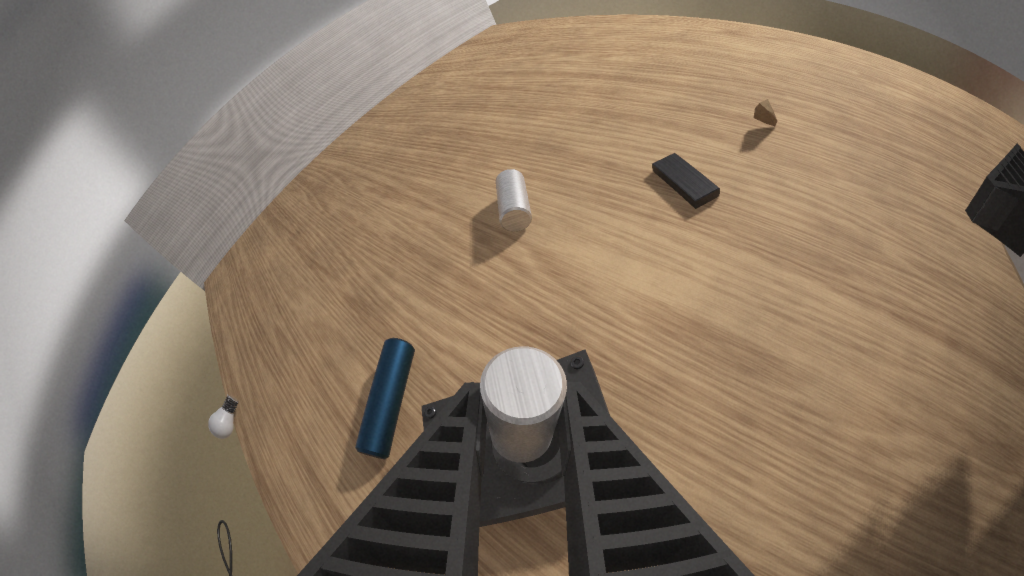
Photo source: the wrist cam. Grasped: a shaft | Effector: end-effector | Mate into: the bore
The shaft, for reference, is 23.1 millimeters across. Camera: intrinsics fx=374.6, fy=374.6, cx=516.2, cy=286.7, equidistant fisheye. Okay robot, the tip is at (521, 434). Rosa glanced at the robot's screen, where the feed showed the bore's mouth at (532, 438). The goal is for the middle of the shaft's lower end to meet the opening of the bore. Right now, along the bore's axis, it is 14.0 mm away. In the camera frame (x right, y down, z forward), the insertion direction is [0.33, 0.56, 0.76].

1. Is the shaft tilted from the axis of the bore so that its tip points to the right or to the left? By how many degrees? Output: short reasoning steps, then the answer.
Tip at (521, 434)
30 mm back along its center line: (522, 407)
If it were straight, that would be at (490, 412)
The difference has a component of 30.2 px to the right
At about 3.04 px/mm, that's 30.2 / 3.04 = 9.9 mm
Its rear end leans asin(9.9 / 30) = 19° that way, so its tip points to the left
So: 19 deg left
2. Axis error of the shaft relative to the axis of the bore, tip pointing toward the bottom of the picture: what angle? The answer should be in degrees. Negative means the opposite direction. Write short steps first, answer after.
Tip at (521, 434)
30 mm back along its center line: (522, 407)
If it were straight, that would be at (490, 412)
The difference has a component of 3.8 px toward the top of the picture
At about 3.03 px/mm, that's 3.8 / 3.03 = 1.3 mm
Its rear end leans asin(1.3 / 30) = 2° that way, so its tip points toward the bottom of the picture
So: 2
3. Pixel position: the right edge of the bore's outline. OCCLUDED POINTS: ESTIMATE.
(561, 436)
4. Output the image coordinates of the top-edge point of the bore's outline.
(532, 411)
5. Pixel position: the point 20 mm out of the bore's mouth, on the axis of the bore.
(516, 427)
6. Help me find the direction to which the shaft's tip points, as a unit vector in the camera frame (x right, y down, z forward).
[0.00, 0.62, 0.78]
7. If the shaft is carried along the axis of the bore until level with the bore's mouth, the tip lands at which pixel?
(532, 441)
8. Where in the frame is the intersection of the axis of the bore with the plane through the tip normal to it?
(521, 431)
